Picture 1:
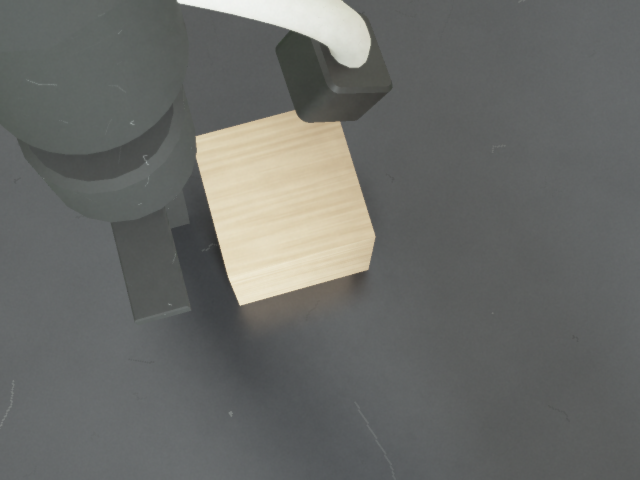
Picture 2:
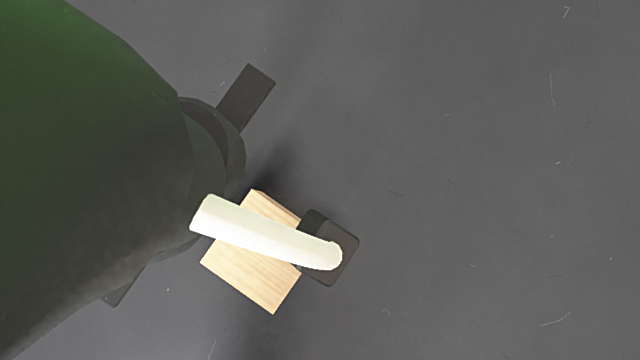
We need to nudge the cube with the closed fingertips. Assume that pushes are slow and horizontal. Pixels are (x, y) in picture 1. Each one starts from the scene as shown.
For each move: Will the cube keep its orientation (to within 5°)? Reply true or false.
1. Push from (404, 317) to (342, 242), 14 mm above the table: false
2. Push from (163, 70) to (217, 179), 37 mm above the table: false
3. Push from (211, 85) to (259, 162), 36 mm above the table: true
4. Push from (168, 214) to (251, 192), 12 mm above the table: false
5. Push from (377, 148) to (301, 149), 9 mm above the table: false
